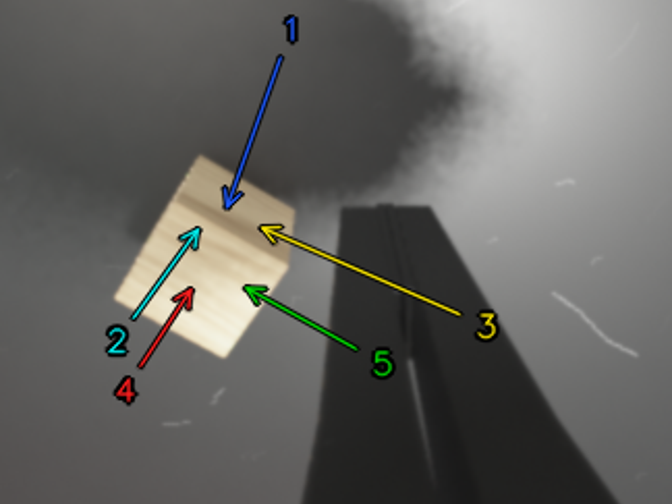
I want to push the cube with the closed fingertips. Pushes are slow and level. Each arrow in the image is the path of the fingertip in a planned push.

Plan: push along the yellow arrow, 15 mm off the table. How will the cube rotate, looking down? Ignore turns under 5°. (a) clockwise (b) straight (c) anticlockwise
c
